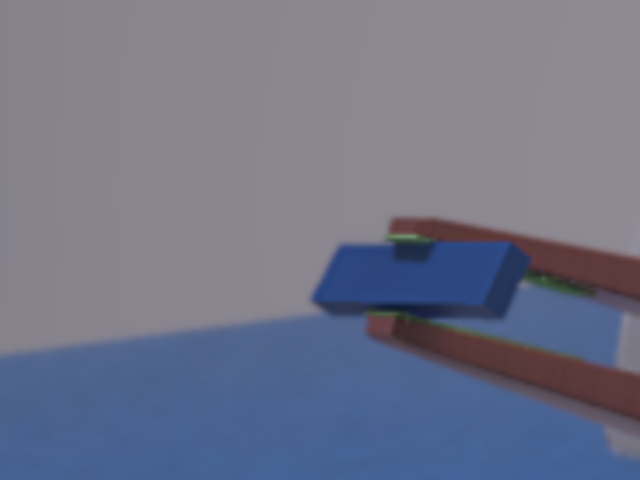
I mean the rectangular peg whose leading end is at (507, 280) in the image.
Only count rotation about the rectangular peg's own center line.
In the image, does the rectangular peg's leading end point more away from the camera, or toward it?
Toward

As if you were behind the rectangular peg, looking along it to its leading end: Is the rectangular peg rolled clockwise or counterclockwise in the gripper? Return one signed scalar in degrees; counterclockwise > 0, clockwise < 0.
+17

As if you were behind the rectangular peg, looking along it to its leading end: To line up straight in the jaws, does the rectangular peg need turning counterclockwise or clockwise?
Clockwise
